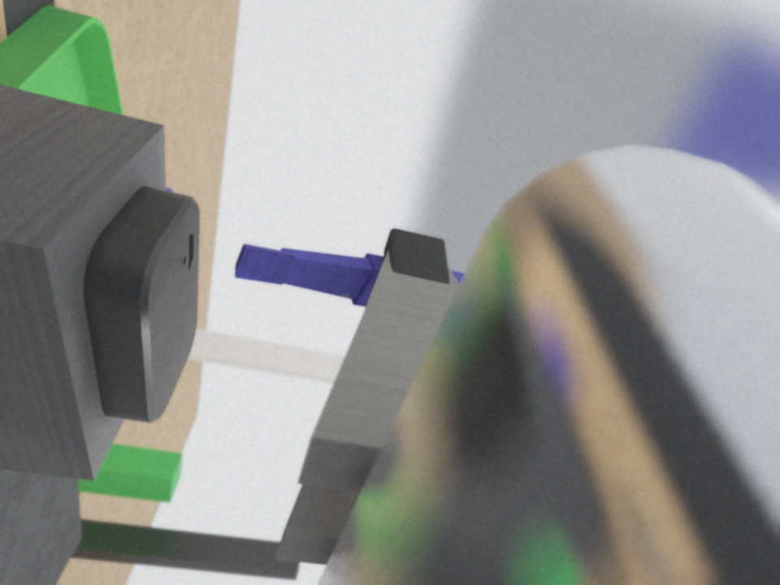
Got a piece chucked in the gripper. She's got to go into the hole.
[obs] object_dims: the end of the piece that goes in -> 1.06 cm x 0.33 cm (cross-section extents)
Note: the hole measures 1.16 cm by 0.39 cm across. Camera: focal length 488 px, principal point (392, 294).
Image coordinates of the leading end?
(239, 258)
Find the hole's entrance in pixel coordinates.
(191, 249)
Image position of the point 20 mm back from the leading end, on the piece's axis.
(314, 271)
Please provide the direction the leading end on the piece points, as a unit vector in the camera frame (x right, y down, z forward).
[-0.84, -0.14, -0.52]
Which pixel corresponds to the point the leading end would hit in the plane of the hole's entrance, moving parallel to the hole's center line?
(188, 247)
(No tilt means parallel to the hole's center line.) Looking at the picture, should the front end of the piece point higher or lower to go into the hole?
higher
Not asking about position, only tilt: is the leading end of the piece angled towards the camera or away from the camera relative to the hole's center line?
towards
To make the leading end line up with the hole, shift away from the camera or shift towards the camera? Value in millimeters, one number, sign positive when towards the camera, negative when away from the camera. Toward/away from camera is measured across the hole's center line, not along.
-3
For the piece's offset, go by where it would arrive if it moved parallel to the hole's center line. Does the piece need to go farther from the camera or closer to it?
Farther from the camera, by 3 mm.
